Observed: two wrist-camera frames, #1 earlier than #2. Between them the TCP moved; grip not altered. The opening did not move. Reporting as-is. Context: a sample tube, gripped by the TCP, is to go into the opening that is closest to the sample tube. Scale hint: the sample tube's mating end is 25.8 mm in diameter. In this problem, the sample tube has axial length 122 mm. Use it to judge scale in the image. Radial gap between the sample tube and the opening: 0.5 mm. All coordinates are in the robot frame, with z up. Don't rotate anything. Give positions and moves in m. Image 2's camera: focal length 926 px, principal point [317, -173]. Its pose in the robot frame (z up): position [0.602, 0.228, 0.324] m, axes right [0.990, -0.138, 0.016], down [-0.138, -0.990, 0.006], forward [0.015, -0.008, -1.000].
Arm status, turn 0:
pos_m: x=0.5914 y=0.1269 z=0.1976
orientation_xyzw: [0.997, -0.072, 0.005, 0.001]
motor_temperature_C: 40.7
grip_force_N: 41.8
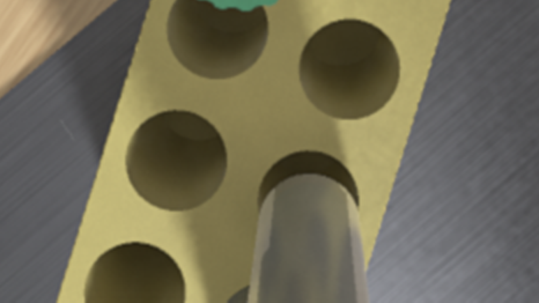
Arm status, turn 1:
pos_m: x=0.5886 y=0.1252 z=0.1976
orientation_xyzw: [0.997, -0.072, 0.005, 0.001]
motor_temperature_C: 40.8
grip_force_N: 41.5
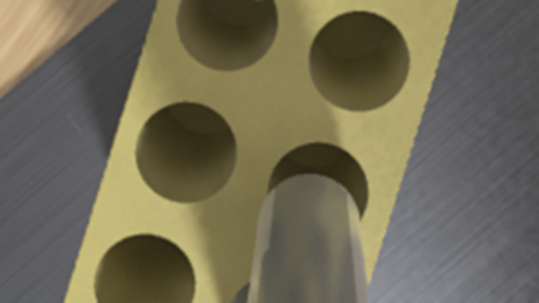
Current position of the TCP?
x=0.5886 y=0.1252 z=0.1976

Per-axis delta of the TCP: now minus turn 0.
x=-0.0028 y=-0.0017 z=0.0000
